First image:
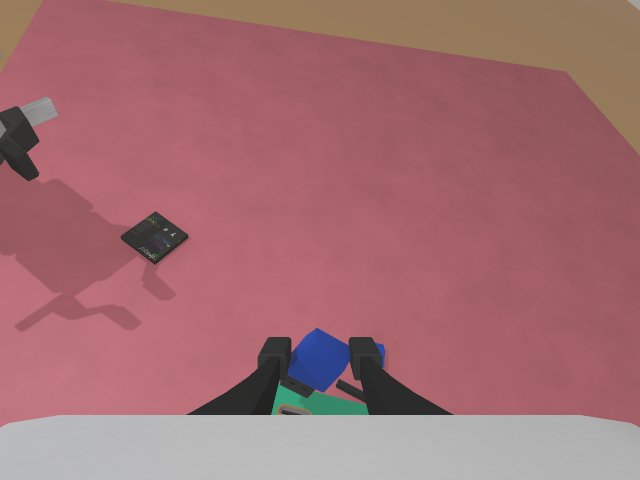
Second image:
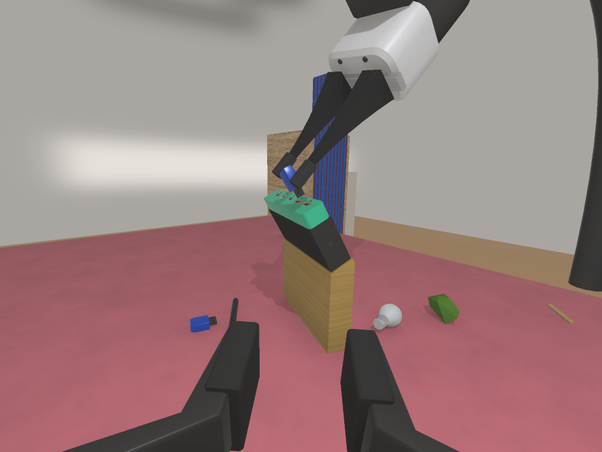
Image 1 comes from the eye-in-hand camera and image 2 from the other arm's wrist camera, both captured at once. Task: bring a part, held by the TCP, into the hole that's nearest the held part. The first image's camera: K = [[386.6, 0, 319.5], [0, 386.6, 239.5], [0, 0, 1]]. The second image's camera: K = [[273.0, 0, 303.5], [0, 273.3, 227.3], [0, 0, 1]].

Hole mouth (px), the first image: (295, 412)
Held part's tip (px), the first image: (293, 388)
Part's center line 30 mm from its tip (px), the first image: (333, 343)
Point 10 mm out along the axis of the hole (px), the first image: (301, 396)
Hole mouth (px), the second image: (306, 203)
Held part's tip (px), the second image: (300, 196)
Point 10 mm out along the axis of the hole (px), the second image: (302, 194)
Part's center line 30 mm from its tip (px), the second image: (284, 169)
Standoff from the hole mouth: 1.04 cm
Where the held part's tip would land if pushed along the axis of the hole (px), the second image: (305, 205)
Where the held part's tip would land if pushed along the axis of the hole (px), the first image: (287, 405)

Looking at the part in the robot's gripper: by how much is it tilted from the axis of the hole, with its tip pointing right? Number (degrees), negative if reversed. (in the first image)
-18

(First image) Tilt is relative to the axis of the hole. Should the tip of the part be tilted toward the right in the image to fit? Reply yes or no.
yes

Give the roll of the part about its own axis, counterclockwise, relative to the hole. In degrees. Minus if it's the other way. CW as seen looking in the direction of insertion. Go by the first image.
+3

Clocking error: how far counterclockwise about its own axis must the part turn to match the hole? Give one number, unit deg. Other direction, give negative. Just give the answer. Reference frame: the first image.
-3

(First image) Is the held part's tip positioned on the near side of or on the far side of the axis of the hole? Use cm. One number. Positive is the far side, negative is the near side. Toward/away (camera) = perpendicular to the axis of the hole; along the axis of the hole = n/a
+0.24

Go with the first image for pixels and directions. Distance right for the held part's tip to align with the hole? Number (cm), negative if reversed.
+0.41

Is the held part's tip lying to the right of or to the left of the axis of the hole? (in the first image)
Left

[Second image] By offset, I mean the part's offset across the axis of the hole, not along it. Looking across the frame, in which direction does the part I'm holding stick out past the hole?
To the left.

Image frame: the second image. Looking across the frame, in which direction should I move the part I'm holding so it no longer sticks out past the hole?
To the right.
